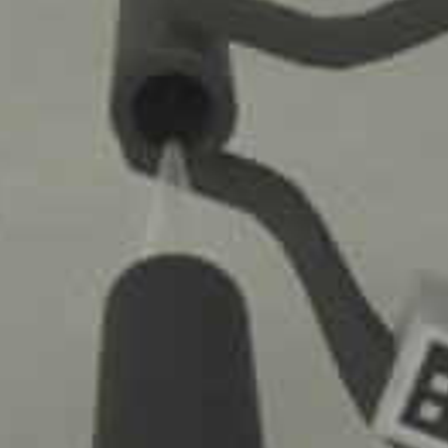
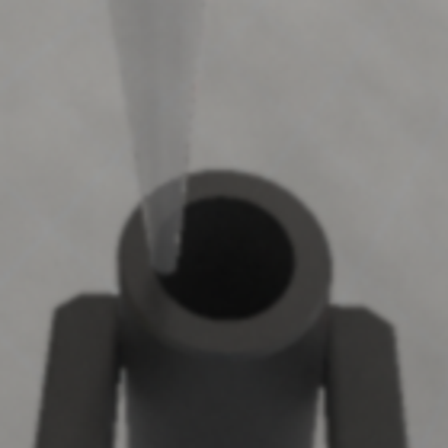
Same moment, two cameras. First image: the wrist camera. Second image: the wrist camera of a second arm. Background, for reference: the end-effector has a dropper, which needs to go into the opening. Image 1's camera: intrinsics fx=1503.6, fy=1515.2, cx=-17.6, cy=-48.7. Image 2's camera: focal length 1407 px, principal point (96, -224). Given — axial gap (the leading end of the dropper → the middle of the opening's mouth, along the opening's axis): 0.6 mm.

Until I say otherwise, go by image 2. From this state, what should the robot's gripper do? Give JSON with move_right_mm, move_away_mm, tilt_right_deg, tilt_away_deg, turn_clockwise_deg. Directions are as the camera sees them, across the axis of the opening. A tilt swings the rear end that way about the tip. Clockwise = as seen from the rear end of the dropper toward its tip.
{"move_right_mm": 4.2, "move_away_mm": 1.1, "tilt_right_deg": 0, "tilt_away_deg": 0, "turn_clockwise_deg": 0}
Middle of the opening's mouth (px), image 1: (173, 111)
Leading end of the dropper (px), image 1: (172, 147)
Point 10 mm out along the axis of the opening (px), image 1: (173, 142)
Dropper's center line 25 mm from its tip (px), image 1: (174, 239)
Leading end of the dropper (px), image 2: (164, 263)
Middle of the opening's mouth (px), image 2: (223, 256)
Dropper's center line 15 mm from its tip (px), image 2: (161, 127)
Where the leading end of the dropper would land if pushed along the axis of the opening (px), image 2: (164, 268)
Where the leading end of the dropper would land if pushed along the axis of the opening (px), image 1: (172, 145)
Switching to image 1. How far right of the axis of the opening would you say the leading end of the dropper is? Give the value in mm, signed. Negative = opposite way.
-0.2
